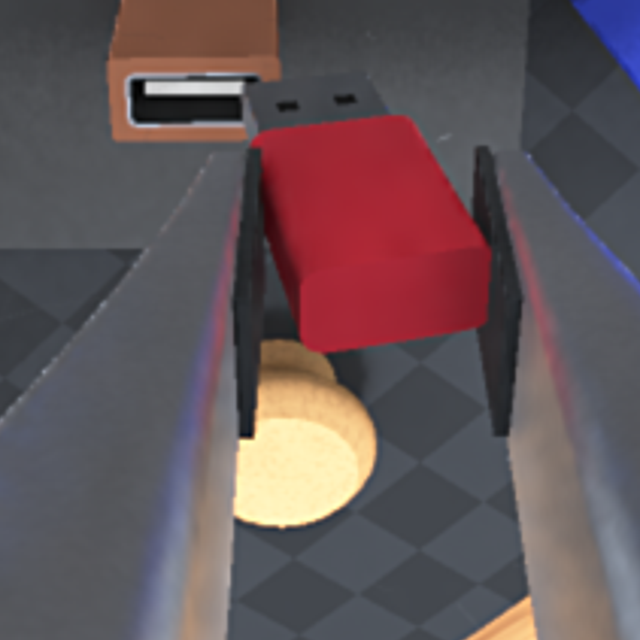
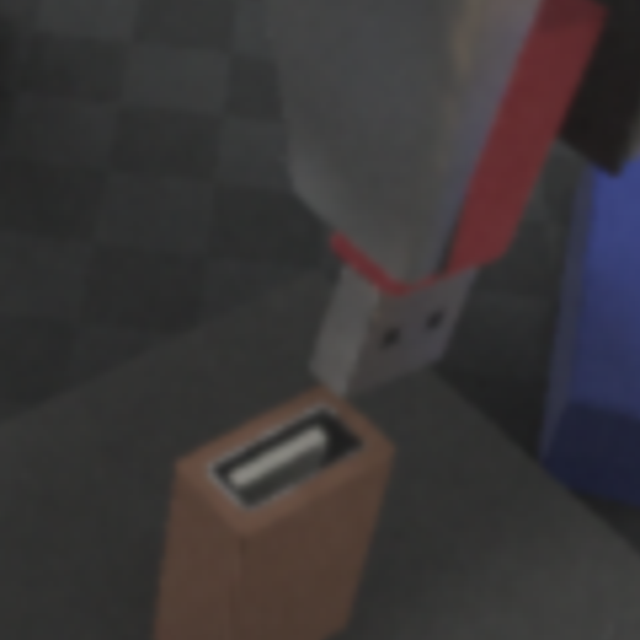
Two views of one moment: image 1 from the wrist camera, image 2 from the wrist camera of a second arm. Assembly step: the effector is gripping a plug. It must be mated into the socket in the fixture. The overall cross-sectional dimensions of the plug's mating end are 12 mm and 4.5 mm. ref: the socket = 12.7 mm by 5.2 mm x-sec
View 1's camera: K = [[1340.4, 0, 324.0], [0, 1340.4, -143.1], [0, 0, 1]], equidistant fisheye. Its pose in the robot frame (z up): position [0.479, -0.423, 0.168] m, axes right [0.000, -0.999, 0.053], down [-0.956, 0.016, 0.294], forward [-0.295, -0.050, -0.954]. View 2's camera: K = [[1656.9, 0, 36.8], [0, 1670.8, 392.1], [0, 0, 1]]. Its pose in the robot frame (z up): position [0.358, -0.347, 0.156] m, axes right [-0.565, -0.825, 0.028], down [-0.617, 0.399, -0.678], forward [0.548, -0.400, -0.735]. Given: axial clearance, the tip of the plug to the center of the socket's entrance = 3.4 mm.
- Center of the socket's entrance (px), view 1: [194, 100]
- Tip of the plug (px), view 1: [304, 97]
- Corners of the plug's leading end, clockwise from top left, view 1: [240, 82], [365, 69], [365, 111], [242, 125]
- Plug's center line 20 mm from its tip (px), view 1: [354, 204]
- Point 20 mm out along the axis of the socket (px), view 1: [186, 208]
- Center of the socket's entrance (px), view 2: [286, 457]
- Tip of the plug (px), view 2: [373, 364]
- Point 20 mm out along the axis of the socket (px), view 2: [324, 280]
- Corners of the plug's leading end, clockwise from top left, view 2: [305, 369], [403, 329], [440, 360], [341, 402]
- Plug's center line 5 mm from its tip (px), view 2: [391, 319]
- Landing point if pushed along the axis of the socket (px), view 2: [366, 392]
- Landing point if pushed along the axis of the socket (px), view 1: [302, 81]

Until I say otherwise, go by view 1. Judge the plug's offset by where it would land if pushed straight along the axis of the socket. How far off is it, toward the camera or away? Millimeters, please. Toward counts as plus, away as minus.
+2.0 mm

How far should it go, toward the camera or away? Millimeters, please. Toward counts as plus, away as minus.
-2.0 mm

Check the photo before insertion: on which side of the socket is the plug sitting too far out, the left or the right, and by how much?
The right, 10.5 mm

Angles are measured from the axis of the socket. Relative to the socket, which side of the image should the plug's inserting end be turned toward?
Right

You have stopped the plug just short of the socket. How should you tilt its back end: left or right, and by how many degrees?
Left, 9°

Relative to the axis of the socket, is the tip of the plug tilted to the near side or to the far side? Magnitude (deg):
1° to the far side

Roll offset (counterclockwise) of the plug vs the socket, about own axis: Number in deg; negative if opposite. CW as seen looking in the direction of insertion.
+1

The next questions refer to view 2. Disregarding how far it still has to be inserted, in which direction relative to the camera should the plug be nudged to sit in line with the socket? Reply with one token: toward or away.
toward

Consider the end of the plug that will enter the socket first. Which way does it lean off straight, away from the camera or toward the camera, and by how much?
Toward the camera, 8°

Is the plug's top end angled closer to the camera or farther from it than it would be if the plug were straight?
It's angled farther from the camera.
